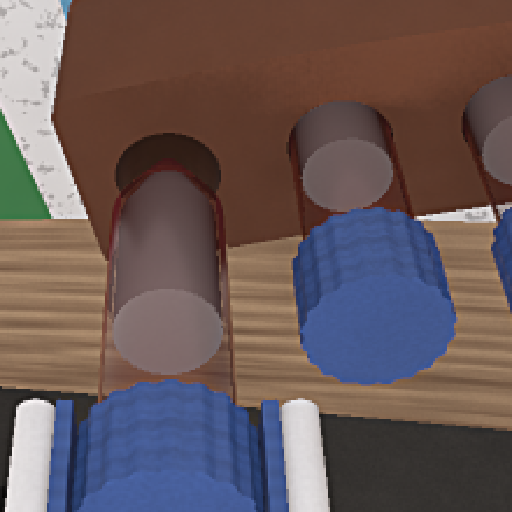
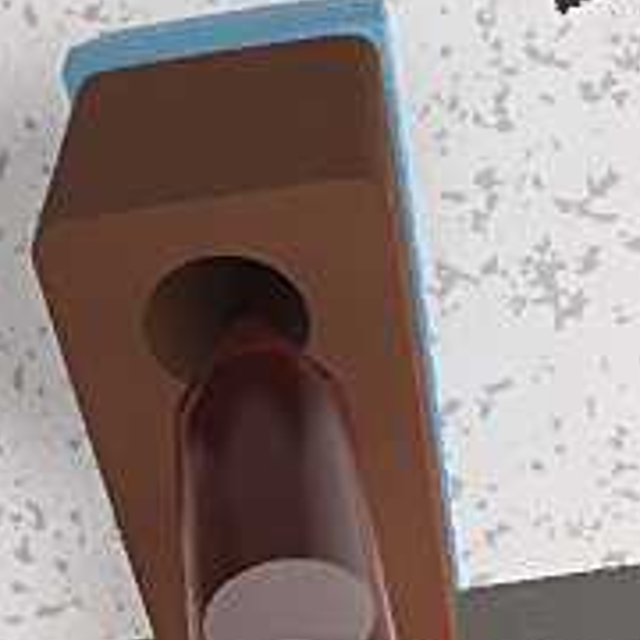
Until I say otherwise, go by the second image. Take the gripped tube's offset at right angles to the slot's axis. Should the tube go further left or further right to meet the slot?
left
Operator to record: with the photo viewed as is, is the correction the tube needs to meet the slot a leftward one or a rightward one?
Leftward
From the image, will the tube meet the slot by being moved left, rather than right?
Yes
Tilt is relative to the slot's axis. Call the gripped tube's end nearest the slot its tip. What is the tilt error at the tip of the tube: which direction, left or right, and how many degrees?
Left, 7°
